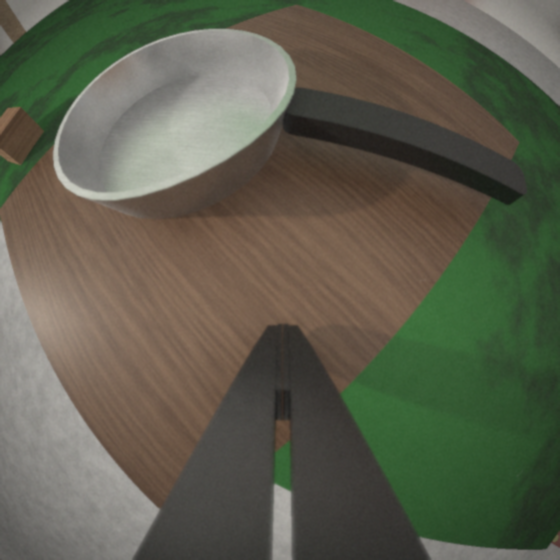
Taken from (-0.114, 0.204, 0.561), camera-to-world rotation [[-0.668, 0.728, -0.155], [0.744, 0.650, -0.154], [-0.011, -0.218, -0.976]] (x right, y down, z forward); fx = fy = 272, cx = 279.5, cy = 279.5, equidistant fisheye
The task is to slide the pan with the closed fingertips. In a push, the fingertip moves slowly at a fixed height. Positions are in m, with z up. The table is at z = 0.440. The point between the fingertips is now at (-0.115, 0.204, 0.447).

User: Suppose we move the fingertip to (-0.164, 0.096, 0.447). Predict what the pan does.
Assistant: It slides along with almost no turn.

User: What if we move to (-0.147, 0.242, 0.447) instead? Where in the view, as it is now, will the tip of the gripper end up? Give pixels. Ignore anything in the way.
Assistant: (397, 338)

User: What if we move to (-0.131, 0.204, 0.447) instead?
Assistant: (308, 309)
